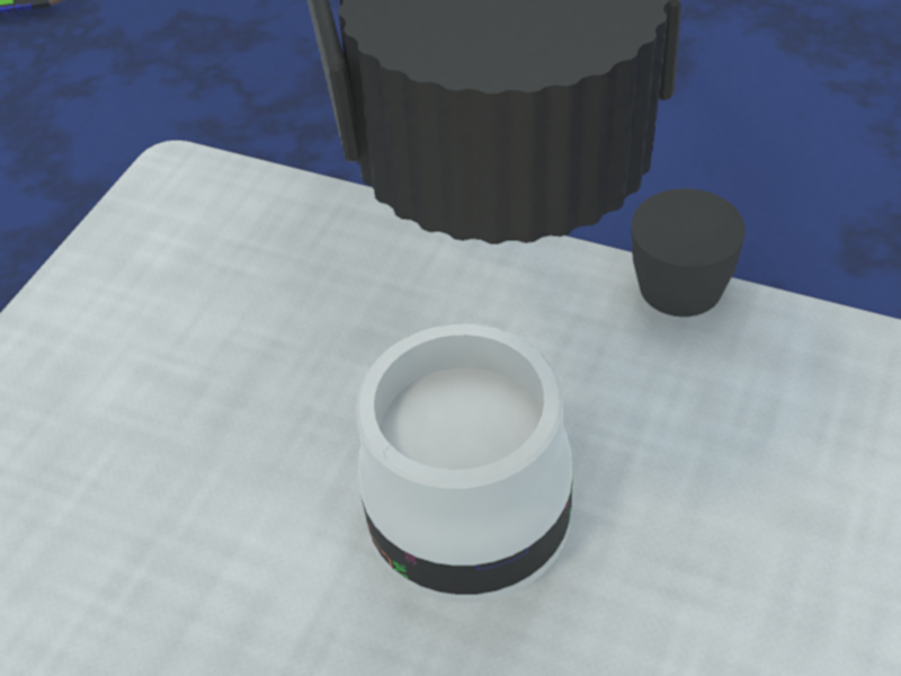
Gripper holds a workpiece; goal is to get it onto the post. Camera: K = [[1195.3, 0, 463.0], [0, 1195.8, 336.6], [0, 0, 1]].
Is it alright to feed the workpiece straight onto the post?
No. Move the workpiece 12.9 mm to the left and 1.1 mm toward the viewer. Then push it straight on.
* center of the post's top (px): [458, 399]
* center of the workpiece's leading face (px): [503, 143]
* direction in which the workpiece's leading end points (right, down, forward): [0.03, 0.68, 0.73]
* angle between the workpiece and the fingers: 88°
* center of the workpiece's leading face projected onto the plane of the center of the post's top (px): [513, 392]
